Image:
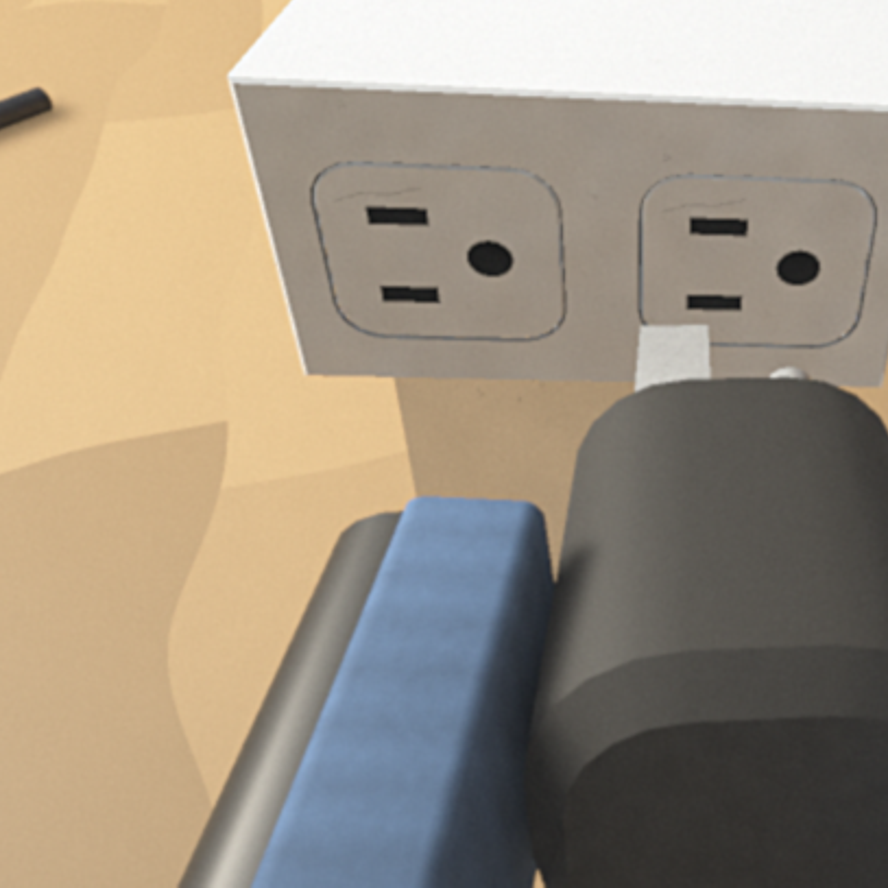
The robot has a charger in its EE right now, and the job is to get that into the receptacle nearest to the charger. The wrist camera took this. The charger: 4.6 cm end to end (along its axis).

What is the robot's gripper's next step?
Swing the charger's rear end 11° away from the camera, pivoting on its tip. Twist it 3° clockwise, as seen from its rear end. Move the charger 4 mm right and 13 mm away from the camera. Then slide it straight in.
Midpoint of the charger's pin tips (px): [728, 386]
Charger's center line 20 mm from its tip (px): [738, 525]
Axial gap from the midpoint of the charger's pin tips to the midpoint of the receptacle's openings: 36 mm
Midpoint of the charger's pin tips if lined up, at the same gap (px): [769, 473]
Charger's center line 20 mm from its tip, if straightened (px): [734, 561]
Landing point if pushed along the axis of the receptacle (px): [722, 188]
